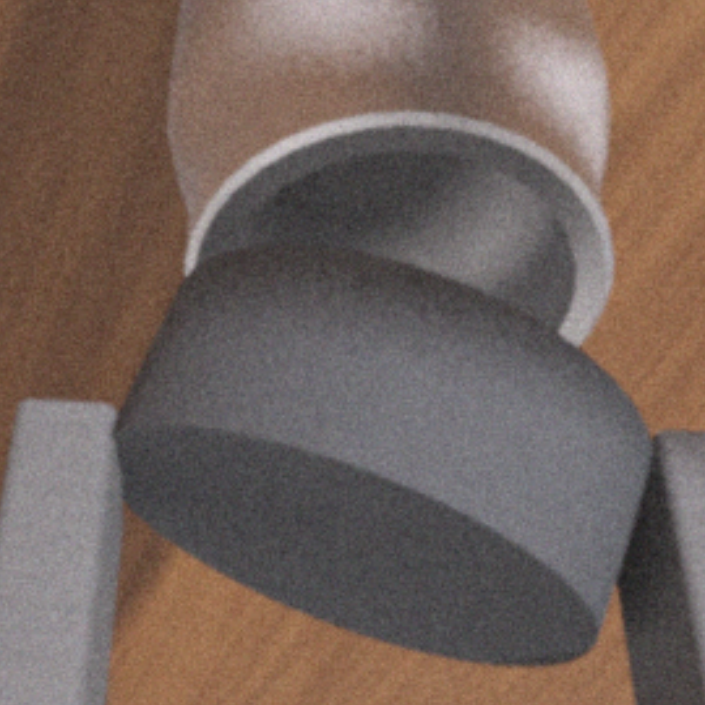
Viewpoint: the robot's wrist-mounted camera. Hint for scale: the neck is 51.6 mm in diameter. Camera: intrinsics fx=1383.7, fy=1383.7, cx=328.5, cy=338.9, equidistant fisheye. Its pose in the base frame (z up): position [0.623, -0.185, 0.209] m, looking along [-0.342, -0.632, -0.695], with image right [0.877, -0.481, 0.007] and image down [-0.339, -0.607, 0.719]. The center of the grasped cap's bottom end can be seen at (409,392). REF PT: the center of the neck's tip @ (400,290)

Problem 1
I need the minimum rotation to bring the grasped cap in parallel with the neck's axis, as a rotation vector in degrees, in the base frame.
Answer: [-4, 27, 0]

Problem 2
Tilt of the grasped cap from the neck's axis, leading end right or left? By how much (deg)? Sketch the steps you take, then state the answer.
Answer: Leading end at (409,392)
20 mm back along its center line: (346,553)
If it were straight, that would be at (417,538)
The difference has a component of 73.5 px left
At about 9.64 px/mm, that's 73.5 / 9.64 = 7.6 mm
Its back end leans asin(7.6 / 20) = 22° that way, so its leading end points right
Answer: 22° right

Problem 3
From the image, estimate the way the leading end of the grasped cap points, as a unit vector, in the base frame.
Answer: [0.45, 0.07, -0.89]

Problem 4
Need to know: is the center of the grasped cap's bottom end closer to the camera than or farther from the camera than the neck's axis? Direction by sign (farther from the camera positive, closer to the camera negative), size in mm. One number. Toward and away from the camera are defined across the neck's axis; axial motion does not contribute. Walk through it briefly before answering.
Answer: Leading end at (409,392), neck at (400,290)
Gap along the axis ≈ 16.4 mm
Pushed straight on, it lands at (402,290)
Its miss has a component of 0.7 px closer to the camera
Scale that way ≈ 6.02 px/mm
Offset = 0.7 / 6.02 = 0.1 mm
Answer: -0.1

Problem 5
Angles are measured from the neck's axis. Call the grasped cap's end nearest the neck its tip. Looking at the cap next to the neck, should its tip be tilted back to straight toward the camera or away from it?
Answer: Its tip should be tilted back away from the camera.

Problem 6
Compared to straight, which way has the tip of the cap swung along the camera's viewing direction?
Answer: Toward the camera
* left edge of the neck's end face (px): (195,304)
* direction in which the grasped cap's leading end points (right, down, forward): [0.35, -0.83, 0.42]
